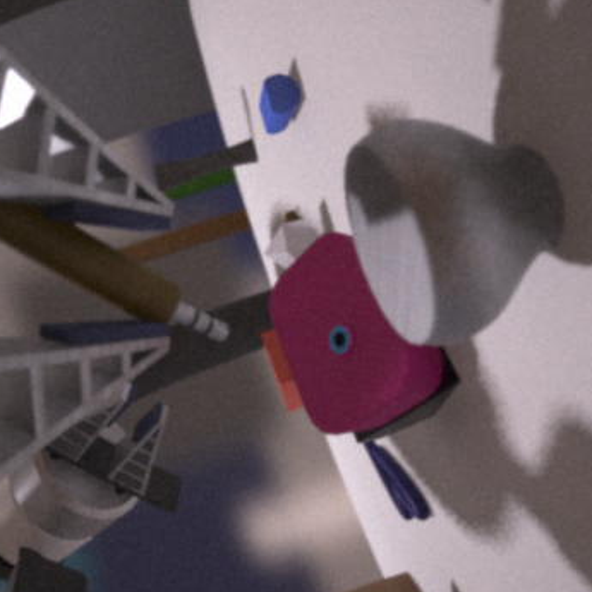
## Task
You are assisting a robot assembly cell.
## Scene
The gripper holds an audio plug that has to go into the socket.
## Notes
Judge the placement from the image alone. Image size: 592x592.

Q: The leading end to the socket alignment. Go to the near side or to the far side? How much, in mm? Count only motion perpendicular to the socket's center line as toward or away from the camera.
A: 0.8 mm to the far side
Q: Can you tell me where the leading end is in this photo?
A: (225, 334)
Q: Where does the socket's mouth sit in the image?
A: (339, 339)
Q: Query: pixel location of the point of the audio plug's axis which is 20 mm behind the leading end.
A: (140, 291)
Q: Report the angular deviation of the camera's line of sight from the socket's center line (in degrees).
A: 42
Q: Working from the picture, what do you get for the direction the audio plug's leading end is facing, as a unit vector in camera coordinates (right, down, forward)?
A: [0.61, 0.46, 0.64]
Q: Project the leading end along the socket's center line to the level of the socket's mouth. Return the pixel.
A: (341, 339)
